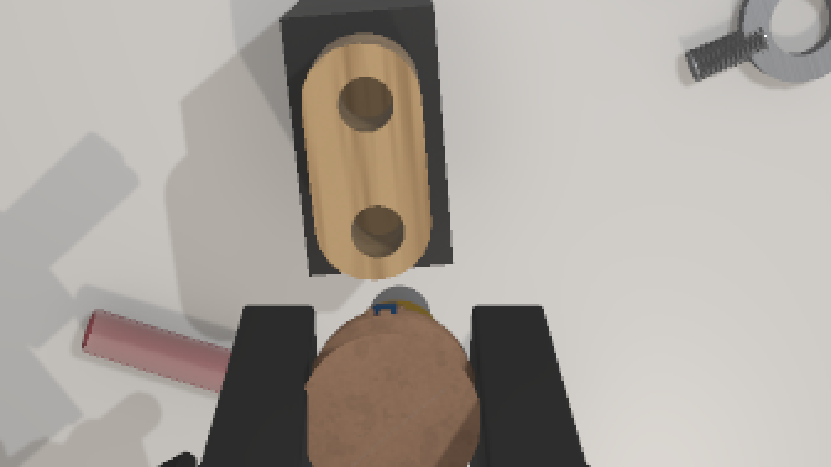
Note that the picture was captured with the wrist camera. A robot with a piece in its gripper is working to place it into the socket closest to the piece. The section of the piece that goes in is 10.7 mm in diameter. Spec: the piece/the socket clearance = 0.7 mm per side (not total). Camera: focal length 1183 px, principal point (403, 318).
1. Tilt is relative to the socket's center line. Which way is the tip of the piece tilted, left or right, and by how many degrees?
Right, 2 degrees
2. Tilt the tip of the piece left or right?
Left
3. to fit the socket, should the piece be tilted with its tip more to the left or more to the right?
left
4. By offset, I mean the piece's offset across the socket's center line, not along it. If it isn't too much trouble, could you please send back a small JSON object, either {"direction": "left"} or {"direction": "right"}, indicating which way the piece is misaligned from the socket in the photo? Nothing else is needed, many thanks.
{"direction": "right"}
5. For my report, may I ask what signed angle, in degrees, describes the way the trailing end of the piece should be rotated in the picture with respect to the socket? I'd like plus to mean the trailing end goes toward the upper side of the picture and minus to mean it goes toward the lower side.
-5°
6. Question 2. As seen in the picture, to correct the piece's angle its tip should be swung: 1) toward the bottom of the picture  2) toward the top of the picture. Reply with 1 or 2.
2
